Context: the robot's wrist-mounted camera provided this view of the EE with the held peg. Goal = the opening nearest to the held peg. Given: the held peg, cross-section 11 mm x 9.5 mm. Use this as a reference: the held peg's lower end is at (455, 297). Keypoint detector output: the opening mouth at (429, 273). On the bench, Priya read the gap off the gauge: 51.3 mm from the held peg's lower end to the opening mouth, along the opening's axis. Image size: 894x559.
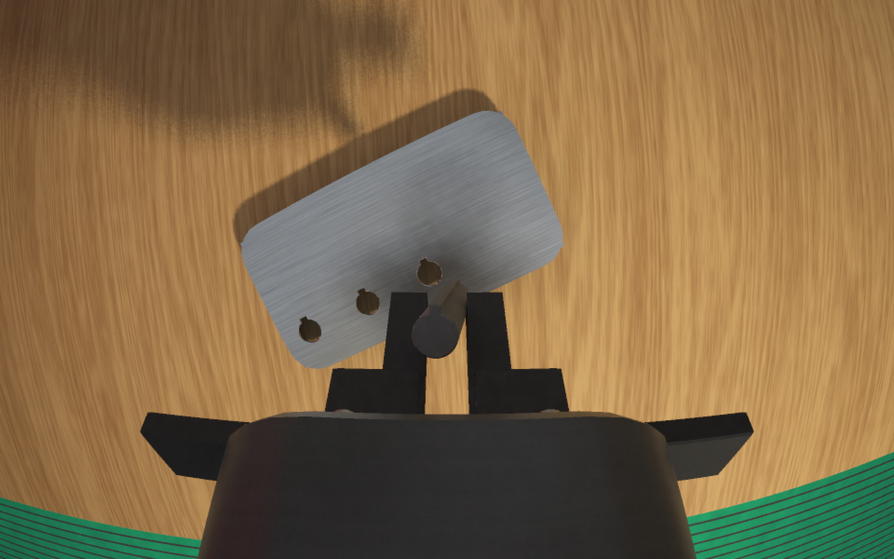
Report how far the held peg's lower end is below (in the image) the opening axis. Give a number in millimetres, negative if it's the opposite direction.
-0.3

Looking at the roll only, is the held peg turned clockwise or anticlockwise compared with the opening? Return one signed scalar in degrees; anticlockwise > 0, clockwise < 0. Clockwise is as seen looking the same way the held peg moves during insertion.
-26

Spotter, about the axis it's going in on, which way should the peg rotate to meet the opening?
Counterclockwise

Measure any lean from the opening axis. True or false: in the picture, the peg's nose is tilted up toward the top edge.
False

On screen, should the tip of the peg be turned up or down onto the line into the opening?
up

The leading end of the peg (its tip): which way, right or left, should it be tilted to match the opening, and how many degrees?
Left, 5°

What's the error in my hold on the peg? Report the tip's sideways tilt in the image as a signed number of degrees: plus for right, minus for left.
5°

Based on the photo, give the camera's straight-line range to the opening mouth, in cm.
20.3 cm

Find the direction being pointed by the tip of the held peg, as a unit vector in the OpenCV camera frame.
[0.09, -0.10, 0.99]

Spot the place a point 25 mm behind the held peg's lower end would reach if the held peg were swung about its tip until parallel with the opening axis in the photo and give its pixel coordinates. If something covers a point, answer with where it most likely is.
(457, 316)

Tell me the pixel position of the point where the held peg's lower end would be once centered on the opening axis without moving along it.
(423, 298)

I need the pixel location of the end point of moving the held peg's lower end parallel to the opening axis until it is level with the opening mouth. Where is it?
(453, 272)

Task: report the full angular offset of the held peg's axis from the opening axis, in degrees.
6
